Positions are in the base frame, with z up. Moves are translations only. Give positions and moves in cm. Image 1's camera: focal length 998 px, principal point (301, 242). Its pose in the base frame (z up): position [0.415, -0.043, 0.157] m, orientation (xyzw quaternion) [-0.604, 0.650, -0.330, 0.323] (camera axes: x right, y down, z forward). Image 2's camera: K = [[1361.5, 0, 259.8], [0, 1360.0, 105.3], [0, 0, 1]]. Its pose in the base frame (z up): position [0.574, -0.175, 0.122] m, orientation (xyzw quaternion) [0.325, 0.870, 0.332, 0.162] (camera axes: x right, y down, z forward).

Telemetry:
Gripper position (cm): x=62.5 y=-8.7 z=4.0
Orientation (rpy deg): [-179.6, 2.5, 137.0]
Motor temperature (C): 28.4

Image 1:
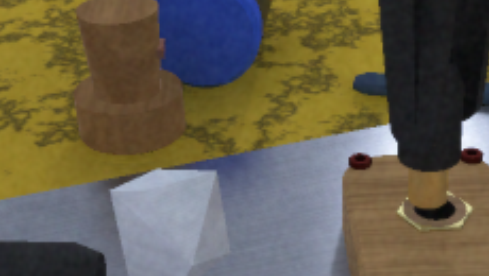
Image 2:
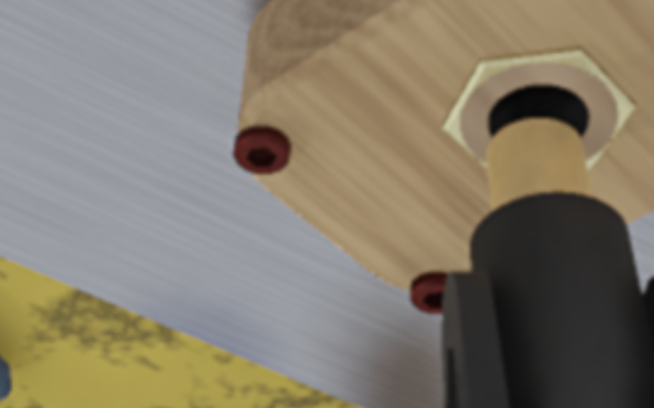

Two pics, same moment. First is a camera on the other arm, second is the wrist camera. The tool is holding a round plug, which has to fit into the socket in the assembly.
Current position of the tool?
x=62.5 y=-8.7 z=4.0
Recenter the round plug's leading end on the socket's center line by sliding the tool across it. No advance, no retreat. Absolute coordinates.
x=62.3 y=-8.9 z=4.0
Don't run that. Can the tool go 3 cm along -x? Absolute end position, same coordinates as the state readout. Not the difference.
x=59.5 y=-8.7 z=4.0
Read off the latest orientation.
[-179.6, 2.5, 137.0]
